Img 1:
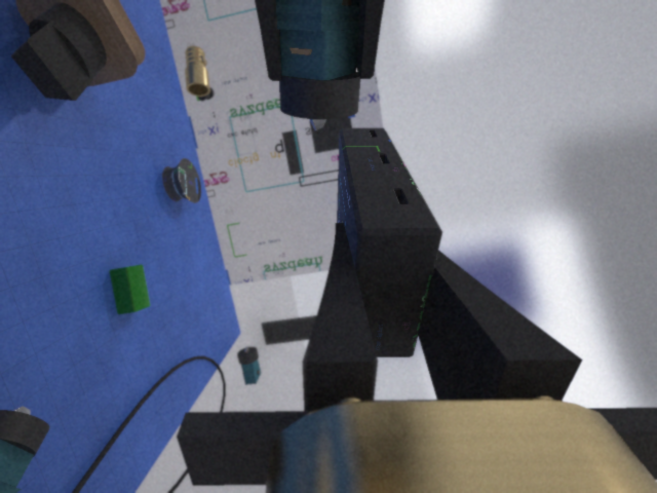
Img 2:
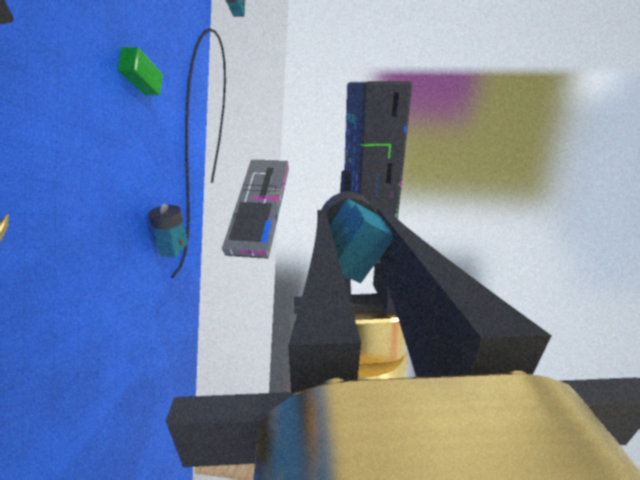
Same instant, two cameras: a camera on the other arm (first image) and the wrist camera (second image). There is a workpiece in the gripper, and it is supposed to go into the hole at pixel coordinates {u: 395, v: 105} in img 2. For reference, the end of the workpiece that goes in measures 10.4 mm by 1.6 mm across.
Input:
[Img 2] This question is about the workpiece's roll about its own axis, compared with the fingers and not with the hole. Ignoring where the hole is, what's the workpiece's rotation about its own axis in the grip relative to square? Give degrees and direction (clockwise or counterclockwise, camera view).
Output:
31° clockwise
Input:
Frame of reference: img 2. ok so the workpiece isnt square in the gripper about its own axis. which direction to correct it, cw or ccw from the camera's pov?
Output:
ccw
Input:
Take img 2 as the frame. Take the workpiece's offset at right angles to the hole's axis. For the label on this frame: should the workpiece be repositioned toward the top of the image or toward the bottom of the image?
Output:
Top
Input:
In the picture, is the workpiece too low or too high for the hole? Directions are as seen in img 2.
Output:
It's too low in the picture.
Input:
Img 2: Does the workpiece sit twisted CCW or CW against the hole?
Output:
It sits twisted 31° CW.
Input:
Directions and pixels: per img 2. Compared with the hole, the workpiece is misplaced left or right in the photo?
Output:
Left
